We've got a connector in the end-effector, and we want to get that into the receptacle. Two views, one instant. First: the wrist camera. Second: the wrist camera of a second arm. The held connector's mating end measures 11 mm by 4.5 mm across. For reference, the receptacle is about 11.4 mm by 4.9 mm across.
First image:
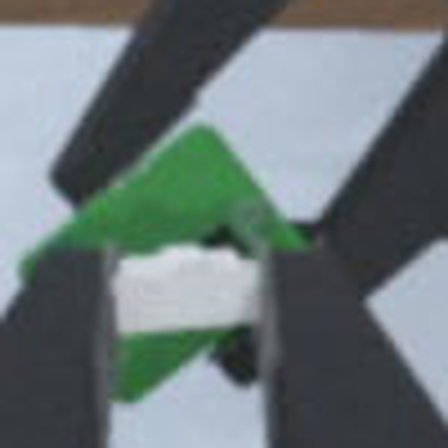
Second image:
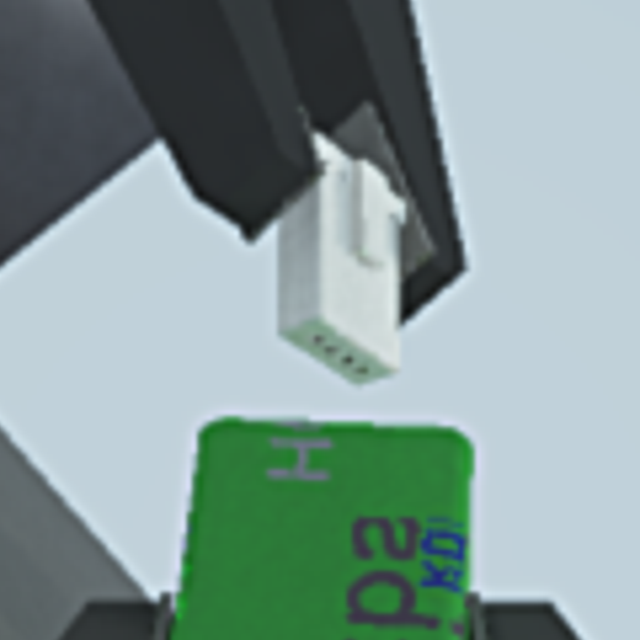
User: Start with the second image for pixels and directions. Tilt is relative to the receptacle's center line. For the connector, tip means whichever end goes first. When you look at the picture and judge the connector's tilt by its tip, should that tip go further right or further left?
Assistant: The tip should go further left.
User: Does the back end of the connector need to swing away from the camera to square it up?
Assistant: Yes
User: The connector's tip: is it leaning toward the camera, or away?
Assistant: away
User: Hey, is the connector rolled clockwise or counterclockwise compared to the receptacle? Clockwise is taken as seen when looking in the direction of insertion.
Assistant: Clockwise
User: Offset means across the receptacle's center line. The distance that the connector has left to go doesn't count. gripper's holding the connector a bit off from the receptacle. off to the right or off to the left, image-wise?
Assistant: to the right
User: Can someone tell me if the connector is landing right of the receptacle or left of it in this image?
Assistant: It's landing right of it.
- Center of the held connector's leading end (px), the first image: [178, 276]
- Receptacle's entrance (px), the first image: [196, 271]
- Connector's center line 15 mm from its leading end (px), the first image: [187, 296]
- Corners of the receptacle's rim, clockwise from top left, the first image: [139, 286], [224, 220], [253, 256], [168, 322]
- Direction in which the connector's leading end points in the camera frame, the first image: [-0.05, -0.08, 1.00]
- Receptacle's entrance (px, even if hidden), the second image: [309, 485]
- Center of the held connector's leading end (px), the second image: [339, 355]
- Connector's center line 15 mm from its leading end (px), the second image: [339, 197]
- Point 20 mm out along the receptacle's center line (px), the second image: [331, 269]
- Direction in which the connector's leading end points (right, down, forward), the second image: [0.00, 0.93, -0.37]
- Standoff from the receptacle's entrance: 1.23 cm
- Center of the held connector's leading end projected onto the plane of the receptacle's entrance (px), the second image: [326, 491]
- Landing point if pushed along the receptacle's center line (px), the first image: [182, 266]
